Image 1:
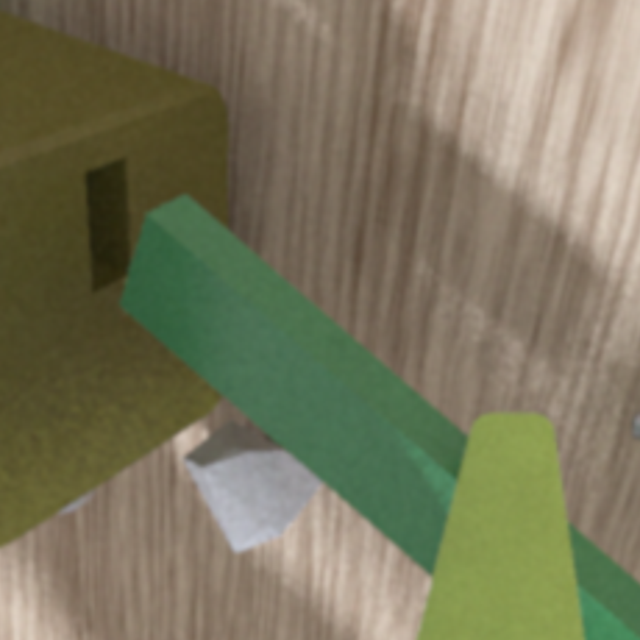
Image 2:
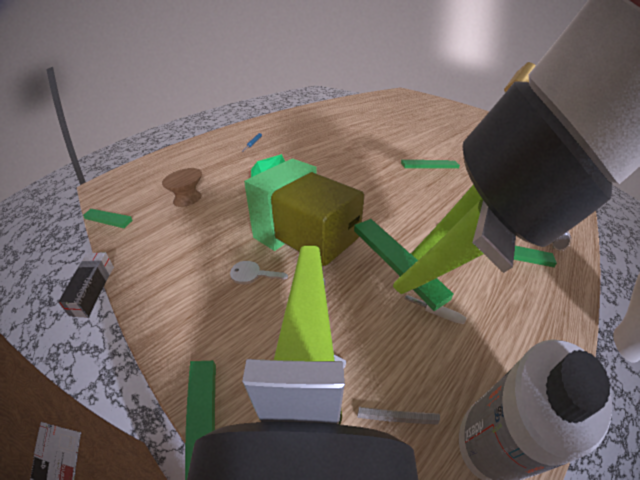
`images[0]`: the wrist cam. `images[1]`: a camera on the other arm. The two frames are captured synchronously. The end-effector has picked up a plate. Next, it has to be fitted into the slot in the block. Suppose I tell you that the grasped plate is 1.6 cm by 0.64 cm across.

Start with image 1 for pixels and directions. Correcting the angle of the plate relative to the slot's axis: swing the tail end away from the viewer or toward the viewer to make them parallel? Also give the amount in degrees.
Toward, 13°
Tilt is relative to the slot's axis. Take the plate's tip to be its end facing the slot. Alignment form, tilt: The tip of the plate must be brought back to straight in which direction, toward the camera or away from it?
The tip must be brought back 13° away from the camera.
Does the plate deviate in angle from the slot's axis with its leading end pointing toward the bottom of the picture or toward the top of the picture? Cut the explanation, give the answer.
Up
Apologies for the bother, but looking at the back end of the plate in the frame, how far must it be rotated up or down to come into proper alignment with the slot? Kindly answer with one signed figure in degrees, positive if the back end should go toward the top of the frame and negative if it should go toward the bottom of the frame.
+18°
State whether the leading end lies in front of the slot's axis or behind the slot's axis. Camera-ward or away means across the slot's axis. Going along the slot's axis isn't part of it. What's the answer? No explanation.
In front
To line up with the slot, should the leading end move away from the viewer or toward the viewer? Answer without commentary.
Away
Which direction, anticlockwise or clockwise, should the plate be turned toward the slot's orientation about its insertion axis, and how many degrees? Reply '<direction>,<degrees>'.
clockwise,4
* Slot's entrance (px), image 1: (109,225)
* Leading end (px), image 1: (150,250)
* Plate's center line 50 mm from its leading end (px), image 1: (461,518)
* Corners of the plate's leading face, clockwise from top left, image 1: (145,212), (184,193), (155,283), (118,304)
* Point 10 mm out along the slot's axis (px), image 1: (172,251)
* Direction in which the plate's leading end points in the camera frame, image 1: [-0.76, -0.64, 0.09]
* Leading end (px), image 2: (362,224)
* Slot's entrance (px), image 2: (354,222)
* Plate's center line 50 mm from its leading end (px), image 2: (402,262)
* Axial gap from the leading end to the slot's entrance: 8.0 mm
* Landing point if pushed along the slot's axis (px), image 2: (354,220)
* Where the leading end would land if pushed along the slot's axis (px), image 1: (100,229)
